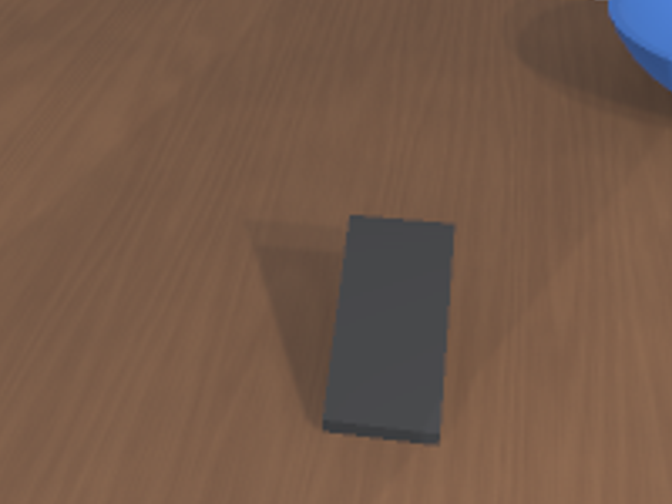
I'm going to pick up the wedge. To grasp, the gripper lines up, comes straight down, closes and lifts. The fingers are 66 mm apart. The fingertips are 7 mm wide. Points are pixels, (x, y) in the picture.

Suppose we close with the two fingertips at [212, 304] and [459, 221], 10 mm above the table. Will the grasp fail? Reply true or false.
true
